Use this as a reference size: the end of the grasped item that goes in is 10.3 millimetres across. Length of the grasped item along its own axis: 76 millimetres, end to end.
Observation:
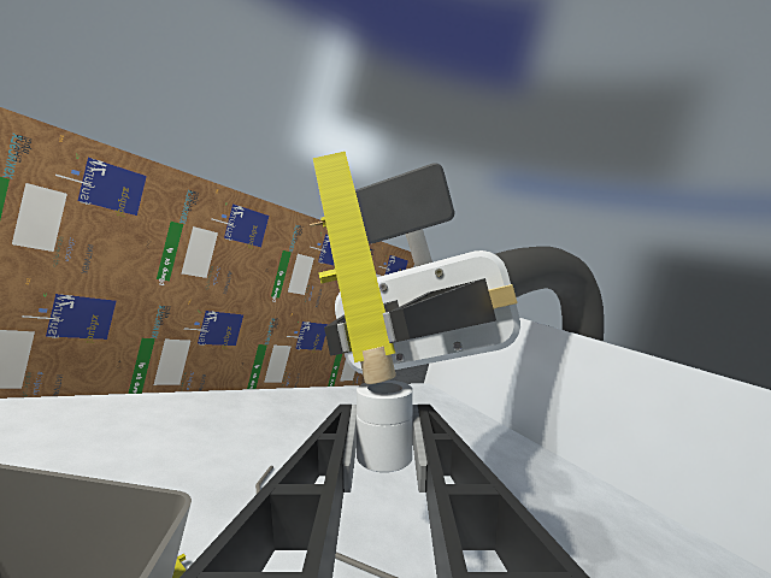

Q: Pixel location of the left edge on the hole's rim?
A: [367, 387]

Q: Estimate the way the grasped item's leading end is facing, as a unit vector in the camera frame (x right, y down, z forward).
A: [0.23, 0.97, -0.09]

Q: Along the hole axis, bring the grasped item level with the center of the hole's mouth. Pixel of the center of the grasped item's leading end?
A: [380, 393]

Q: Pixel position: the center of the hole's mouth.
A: [384, 387]

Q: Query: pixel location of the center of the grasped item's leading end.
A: [380, 379]

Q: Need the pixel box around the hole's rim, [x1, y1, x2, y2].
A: [367, 382, 402, 393]

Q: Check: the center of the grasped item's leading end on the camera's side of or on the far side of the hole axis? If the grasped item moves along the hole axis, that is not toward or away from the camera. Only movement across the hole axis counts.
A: camera's side

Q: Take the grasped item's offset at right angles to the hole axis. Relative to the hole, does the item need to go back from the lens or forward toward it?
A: Back from the lens, 5.8 mm.

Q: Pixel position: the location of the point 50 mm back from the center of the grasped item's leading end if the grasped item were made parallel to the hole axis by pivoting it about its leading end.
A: [380, 224]

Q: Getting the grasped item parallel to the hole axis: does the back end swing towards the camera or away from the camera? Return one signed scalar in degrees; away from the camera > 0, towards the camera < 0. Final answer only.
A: -6.3

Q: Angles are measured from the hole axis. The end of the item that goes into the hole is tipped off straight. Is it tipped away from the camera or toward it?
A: toward

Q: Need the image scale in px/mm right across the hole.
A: 2.9

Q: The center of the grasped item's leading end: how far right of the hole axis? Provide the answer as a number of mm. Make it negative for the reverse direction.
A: -1.4

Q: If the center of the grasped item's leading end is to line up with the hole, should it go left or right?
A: right
